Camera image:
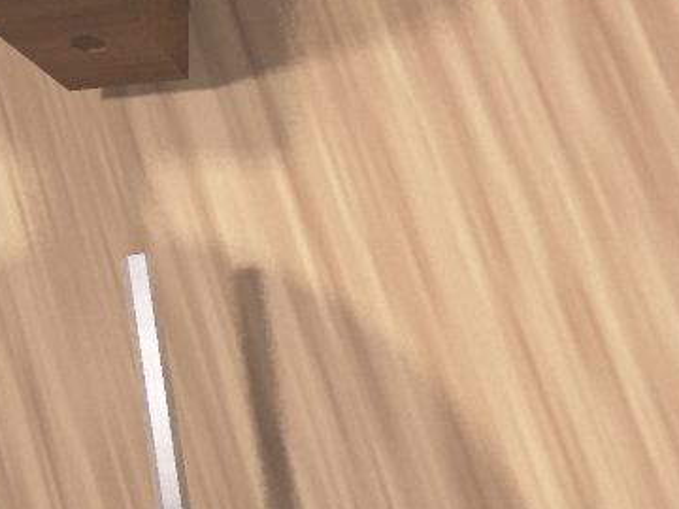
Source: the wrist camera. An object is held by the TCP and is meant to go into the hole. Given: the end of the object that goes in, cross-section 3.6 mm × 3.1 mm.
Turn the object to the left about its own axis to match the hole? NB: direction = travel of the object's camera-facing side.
Yes

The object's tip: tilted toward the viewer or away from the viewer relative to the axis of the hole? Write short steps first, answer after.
If it were straight, the object would be seen about 79° from end-on
It's seen about 76° from end-on
Its rear end leans 79 - 76 = 3° toward the viewer, so its tip points away from the viewer
Answer: Away

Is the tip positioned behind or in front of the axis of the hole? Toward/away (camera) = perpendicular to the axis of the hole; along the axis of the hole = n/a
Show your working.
Tip at (136, 255), hole at (88, 44)
Gap along the axis ≈ 24.1 mm
Pushed straight in, it lands at (140, 39)
Its miss has a component of 9.8 px toward the viewer
Scale that way ≈ 4.08 px/mm
Offset = 9.8 / 4.08 = 2.4 mm
Answer: In front

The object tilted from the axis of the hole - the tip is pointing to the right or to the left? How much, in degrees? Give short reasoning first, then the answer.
Tip at (136, 255)
20 mm back along its center line: (163, 440)
If it were straight, that would be at (133, 442)
The difference has a component of 29.7 px to the right
At about 9.59 px/mm, that's 29.7 / 9.59 = 3.1 mm
Its rear end leans asin(3.1 / 20) = 9° that way, so its tip points to the left
Answer: 9° left

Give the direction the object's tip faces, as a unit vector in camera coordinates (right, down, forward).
[-0.16, -0.98, 0.10]

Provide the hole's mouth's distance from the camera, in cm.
9.7 cm
